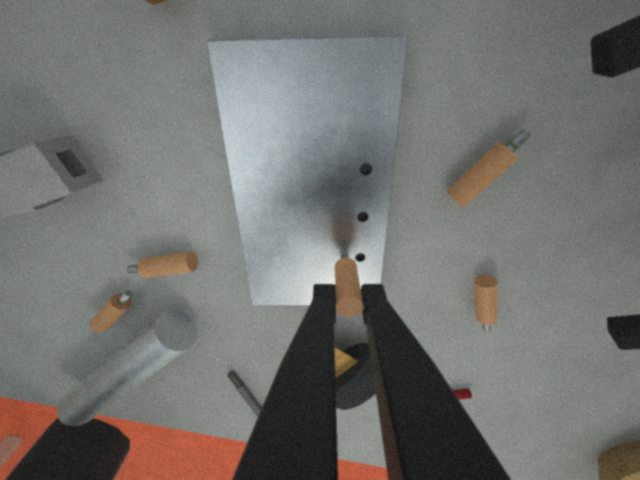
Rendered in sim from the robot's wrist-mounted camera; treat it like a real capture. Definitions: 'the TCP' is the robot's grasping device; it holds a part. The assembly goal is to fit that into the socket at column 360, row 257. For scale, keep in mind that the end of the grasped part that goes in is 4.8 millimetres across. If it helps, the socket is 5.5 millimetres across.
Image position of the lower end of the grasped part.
(344, 257)

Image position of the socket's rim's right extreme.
(365, 256)

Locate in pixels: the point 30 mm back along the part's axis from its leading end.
(348, 293)

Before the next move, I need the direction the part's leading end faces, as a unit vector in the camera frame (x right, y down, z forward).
[0.03, -0.48, 0.88]

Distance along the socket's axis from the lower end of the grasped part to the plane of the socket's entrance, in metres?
0.0002 m

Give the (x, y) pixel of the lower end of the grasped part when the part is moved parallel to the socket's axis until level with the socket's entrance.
(344, 256)

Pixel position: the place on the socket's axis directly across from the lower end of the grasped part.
(360, 257)

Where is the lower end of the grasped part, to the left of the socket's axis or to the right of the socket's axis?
Left

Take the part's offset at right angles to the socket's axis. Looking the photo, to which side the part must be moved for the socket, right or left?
Right

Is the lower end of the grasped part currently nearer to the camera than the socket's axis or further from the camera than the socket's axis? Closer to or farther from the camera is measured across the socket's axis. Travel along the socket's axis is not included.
Nearer

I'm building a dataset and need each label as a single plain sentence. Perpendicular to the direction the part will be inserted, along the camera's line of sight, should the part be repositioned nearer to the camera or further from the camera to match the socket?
It should be repositioned further from the camera.
